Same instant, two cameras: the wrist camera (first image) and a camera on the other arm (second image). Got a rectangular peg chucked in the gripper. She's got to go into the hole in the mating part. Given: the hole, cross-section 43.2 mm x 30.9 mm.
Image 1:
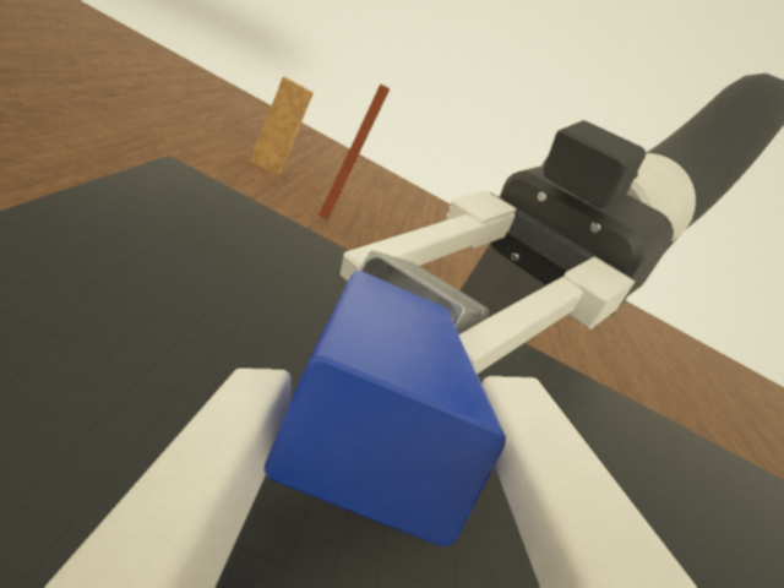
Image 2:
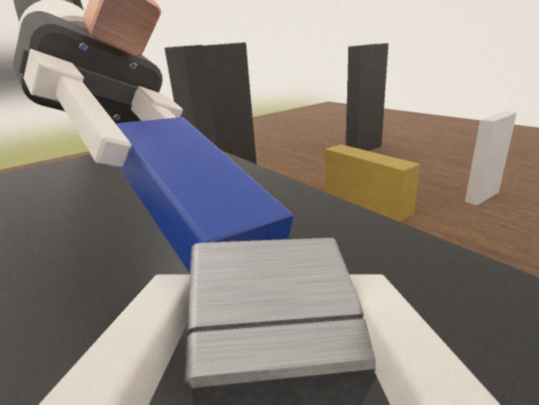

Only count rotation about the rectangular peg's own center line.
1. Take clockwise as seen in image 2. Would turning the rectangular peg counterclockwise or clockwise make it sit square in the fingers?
Clockwise
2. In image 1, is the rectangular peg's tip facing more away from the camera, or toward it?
Away
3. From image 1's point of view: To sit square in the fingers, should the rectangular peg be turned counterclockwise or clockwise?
Counterclockwise
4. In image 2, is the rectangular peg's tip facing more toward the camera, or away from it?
Toward
